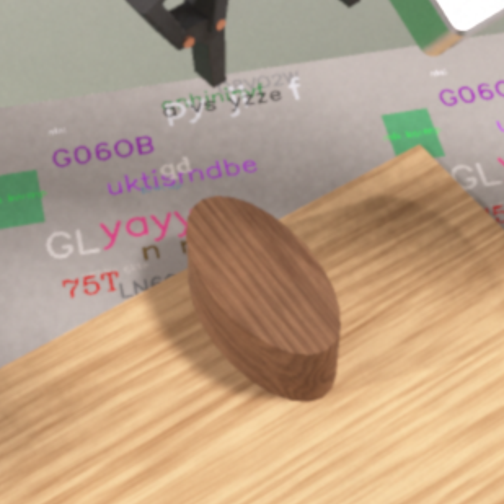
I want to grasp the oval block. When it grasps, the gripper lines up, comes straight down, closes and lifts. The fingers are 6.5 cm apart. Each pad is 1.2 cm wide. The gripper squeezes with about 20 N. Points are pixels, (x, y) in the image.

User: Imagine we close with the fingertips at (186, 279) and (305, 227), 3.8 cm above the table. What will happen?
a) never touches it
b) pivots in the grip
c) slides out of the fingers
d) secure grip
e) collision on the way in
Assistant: d
